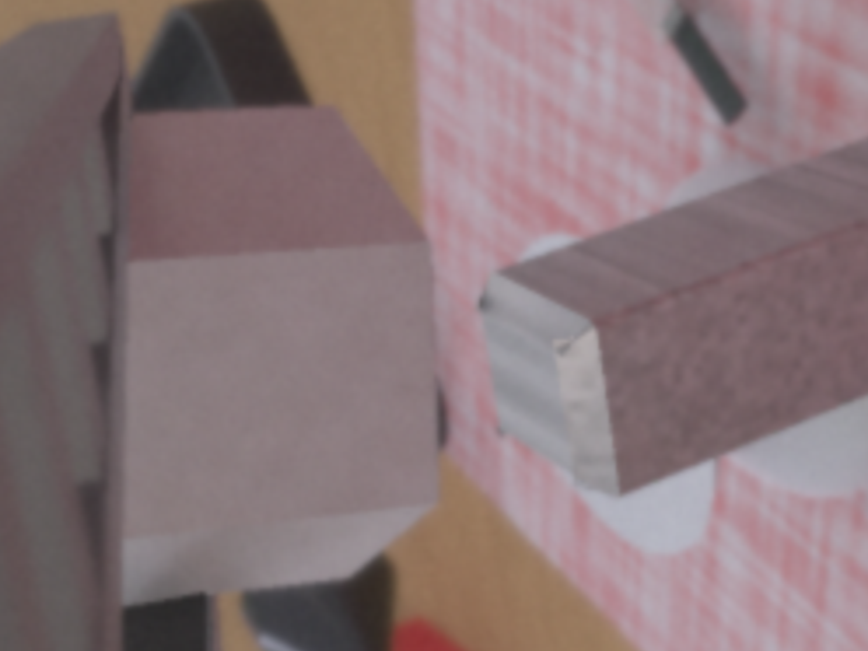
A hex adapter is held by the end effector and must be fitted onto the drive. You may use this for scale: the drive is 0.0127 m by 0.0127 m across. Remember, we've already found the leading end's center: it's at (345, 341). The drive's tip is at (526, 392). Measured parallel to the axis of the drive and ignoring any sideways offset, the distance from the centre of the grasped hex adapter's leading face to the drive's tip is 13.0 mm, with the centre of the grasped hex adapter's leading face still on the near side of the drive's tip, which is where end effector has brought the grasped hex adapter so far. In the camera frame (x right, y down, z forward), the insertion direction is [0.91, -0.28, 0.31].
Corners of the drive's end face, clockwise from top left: (472, 297), (560, 344), (582, 492), (494, 436)
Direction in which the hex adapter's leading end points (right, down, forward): [0.95, -0.04, 0.30]
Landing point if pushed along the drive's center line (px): (523, 277)
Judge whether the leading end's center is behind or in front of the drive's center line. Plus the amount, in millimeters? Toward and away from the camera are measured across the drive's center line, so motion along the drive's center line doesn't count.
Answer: In front, 6 mm
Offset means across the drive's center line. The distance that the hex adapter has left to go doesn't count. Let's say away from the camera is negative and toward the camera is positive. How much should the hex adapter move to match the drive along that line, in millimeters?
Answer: -6 mm
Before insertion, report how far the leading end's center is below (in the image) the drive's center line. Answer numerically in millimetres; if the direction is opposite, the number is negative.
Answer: -7
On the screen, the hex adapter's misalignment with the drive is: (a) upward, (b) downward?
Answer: (a) upward
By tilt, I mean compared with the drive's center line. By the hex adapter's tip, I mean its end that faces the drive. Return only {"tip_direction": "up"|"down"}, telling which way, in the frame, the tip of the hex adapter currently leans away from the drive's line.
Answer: {"tip_direction": "down"}
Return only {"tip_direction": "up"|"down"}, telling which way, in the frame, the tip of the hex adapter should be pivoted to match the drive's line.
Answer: {"tip_direction": "up"}
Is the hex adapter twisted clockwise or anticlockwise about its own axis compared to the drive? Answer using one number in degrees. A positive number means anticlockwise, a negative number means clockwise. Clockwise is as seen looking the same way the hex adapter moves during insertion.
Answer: -19
